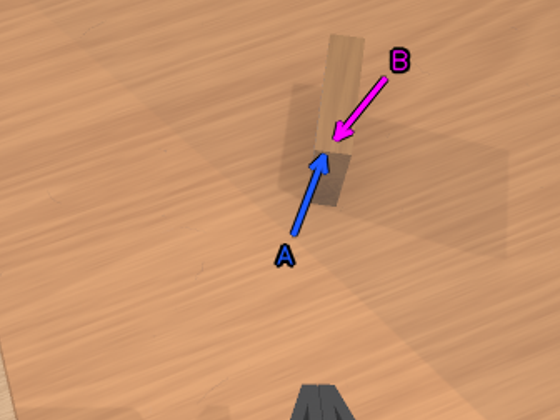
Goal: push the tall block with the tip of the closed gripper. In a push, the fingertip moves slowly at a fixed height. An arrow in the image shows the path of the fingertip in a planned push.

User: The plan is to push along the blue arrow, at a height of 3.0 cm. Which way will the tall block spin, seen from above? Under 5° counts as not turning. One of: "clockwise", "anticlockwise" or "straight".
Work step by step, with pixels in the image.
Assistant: The push goes from (294, 233) to (323, 156).
In the image, it goes mostly up.
The center of mass is at (333, 127). Projected to the push's height, it's at (332, 133).
The push's line passes through the center of mass.
Pushing up, through the center of mass, slides it with almost no turn.
Answer: straight
